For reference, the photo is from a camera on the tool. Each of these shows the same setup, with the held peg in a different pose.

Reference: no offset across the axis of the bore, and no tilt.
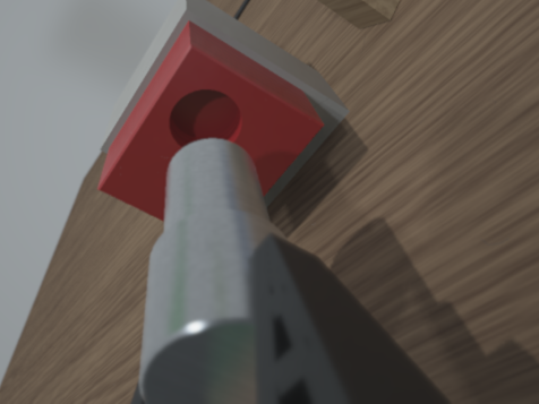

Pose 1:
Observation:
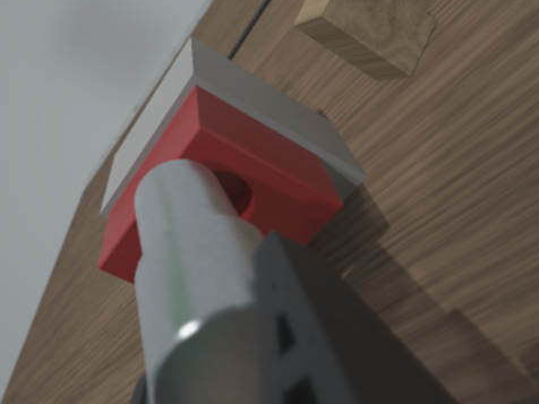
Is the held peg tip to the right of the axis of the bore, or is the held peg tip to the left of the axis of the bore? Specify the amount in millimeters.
left, 10.1 mm
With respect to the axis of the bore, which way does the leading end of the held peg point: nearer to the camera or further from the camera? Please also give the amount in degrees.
further, 7°
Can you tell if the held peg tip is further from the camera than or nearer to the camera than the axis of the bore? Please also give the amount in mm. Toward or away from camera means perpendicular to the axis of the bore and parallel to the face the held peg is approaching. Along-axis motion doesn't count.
nearer, 9.9 mm
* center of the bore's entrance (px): (214, 203)
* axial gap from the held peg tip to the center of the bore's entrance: 9.5 mm
